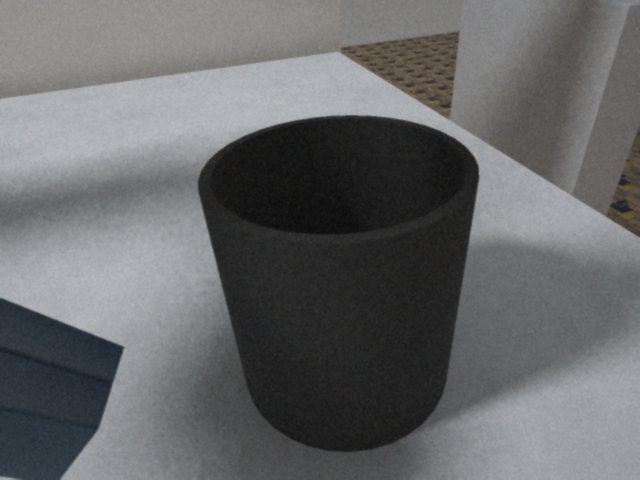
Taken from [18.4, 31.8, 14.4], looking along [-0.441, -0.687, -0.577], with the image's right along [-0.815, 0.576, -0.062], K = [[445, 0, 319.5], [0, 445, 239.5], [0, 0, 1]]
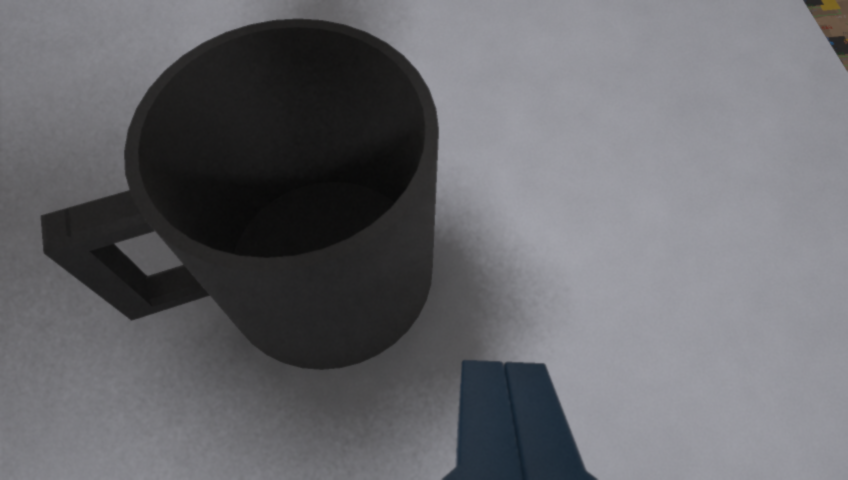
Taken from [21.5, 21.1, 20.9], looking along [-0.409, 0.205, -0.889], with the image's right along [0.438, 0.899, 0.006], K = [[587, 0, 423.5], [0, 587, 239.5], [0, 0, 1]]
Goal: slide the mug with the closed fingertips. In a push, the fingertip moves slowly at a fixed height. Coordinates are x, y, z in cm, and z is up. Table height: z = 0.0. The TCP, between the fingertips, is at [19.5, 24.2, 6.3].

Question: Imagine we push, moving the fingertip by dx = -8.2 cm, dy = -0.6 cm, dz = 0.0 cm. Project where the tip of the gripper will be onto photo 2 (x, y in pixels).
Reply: [347, 160]

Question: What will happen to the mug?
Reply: It slides, and turns counterclockwise by about 30° (seen from above).
